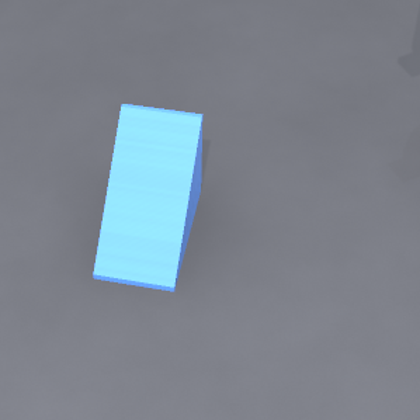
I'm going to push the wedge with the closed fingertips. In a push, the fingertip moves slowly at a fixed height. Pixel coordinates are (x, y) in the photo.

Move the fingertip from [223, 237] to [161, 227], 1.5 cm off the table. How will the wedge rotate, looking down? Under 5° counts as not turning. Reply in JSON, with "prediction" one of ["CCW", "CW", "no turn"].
{"prediction": "CW"}

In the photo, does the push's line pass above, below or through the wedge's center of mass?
Below it

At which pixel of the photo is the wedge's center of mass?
[152, 193]

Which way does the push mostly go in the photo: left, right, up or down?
left
